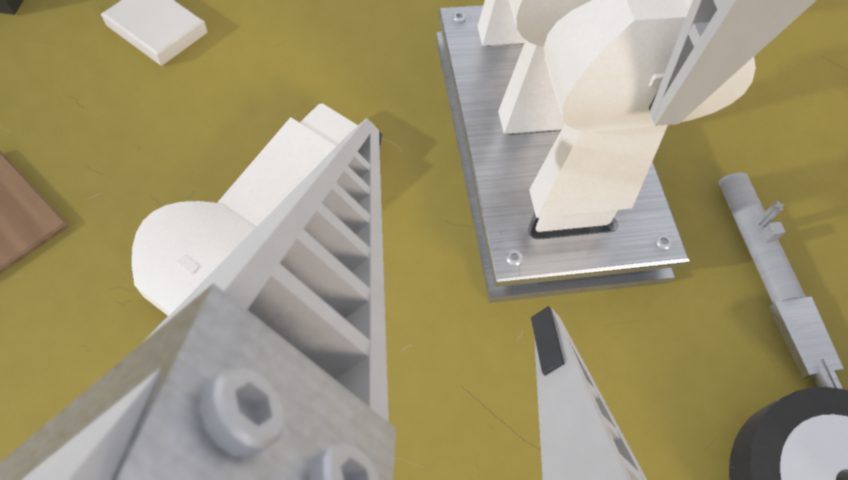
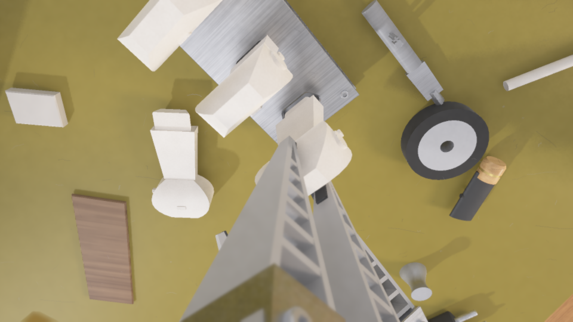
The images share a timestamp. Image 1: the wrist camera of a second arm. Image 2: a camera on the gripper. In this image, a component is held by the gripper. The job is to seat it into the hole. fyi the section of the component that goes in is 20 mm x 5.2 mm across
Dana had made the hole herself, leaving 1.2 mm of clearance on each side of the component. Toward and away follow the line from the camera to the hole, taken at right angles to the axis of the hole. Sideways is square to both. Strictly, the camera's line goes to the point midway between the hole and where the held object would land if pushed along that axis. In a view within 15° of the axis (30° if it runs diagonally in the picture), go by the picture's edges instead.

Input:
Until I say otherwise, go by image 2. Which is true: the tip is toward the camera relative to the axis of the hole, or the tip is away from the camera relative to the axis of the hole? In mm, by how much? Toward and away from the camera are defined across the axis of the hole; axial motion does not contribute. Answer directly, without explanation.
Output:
0 mm
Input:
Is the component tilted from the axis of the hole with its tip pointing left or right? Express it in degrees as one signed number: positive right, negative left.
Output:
0.0
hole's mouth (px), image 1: [571, 220]
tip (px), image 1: [570, 219]
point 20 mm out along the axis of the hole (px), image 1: [592, 177]
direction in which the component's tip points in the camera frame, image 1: [-0.05, 0.48, 0.88]
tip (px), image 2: [298, 108]
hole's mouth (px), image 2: [299, 107]
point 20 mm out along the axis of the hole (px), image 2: [300, 123]
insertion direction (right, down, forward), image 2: [0.01, -0.52, 0.86]
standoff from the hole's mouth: 0 mm
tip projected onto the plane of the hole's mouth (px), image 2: [298, 108]
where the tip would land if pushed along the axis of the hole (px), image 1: [570, 220]
